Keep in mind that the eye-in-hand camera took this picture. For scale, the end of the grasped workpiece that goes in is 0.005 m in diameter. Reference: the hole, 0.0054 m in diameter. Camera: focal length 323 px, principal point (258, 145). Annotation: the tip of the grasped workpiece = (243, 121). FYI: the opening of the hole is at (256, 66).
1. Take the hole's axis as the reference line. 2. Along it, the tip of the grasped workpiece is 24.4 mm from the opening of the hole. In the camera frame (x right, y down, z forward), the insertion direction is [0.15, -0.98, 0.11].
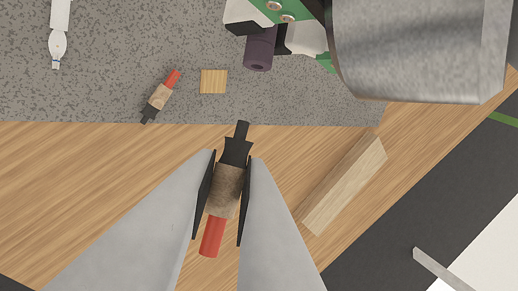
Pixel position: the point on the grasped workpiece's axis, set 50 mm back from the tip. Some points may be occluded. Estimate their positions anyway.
(211, 242)

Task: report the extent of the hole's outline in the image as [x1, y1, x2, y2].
[250, 64, 263, 69]

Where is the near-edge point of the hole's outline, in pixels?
(257, 64)

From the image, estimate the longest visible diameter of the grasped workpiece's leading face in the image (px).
12 px

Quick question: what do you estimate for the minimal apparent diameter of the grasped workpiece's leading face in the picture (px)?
2 px

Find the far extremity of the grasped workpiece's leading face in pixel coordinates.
(243, 122)

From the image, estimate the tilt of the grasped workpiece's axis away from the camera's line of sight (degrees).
82°

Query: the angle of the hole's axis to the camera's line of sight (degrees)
70°

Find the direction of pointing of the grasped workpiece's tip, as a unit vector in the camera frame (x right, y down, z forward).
[0.26, -0.96, 0.08]

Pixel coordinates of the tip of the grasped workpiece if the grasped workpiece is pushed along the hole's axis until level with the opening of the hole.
(253, 63)

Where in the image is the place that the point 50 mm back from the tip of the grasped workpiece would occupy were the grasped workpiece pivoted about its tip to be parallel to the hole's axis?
(224, 246)

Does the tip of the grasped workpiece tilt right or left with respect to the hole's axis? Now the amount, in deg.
right, 6°

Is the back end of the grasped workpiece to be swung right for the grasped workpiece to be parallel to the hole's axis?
yes

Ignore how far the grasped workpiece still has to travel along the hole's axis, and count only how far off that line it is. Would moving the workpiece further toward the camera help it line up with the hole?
No

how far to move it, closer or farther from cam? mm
farther, 2.6 mm

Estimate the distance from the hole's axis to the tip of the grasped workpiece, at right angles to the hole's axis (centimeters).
0.31 cm
